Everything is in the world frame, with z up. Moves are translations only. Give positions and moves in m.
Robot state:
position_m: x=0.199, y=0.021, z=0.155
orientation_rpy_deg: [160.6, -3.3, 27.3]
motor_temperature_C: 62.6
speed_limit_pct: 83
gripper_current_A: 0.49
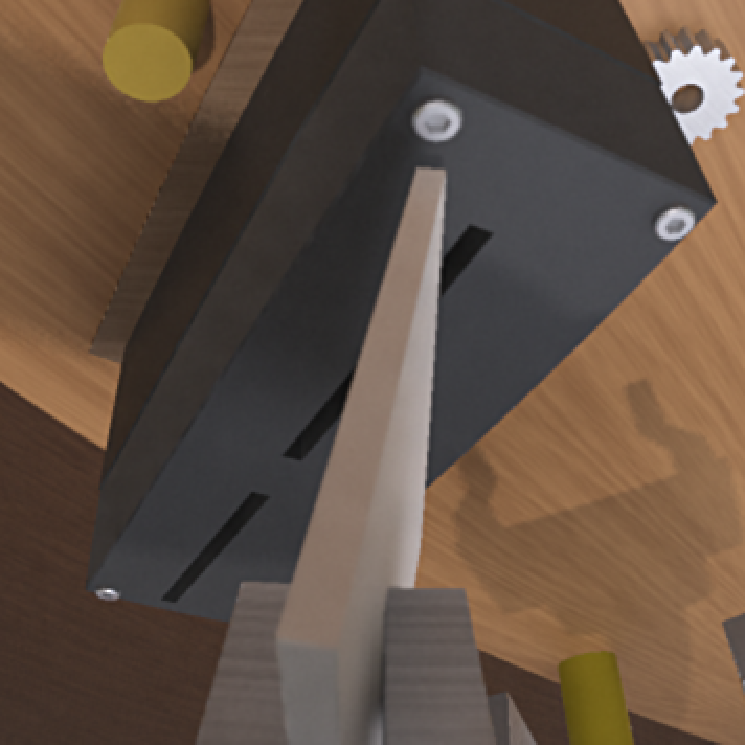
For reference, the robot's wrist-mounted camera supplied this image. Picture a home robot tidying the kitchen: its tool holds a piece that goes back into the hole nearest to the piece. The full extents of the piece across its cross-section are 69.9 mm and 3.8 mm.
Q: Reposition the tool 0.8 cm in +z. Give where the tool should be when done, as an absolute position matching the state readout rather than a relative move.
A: x=0.199, y=0.021, z=0.163

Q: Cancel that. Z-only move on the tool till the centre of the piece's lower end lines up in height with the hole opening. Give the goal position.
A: x=0.199, y=0.021, z=0.139
